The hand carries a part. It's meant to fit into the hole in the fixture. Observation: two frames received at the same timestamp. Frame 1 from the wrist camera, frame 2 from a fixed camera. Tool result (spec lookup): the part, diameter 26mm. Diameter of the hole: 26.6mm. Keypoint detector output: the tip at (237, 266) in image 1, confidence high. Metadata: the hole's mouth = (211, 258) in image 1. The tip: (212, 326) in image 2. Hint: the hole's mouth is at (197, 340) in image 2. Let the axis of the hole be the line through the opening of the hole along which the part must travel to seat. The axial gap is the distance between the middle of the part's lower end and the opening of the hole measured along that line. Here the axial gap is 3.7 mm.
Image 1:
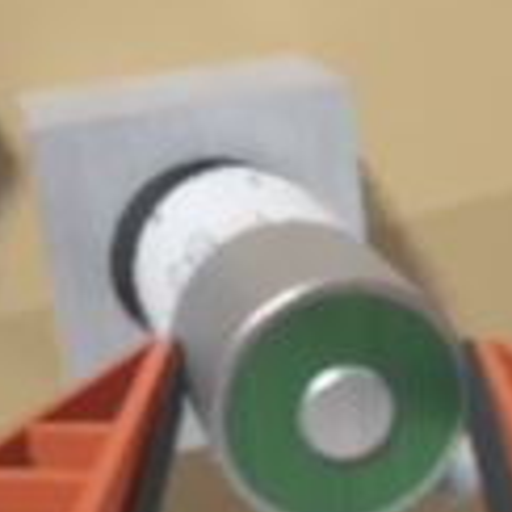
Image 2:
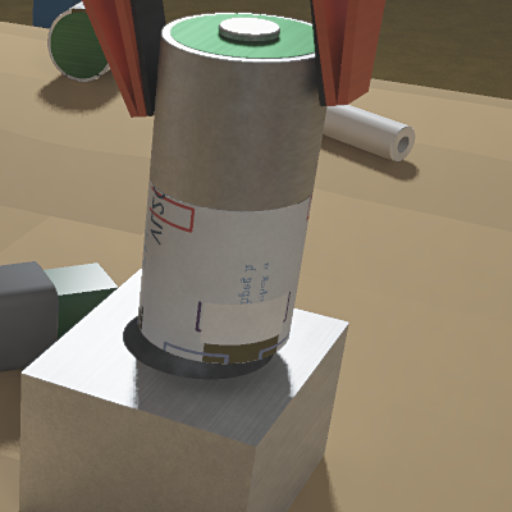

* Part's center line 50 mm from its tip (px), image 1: (344, 410)
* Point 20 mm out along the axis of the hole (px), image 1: (241, 303)
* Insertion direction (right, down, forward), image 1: [-0.25, -0.25, 0.93]
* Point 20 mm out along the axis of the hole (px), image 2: (209, 235)
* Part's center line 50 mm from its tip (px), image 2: (248, 34)
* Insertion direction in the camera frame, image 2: [0.00, 0.85, 0.53]
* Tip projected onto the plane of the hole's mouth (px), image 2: (210, 345)
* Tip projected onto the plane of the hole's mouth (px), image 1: (231, 258)

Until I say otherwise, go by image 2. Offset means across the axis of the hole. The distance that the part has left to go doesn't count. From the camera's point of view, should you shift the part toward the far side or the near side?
The far side

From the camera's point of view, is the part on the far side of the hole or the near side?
The near side

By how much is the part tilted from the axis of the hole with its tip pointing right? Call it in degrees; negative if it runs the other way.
0
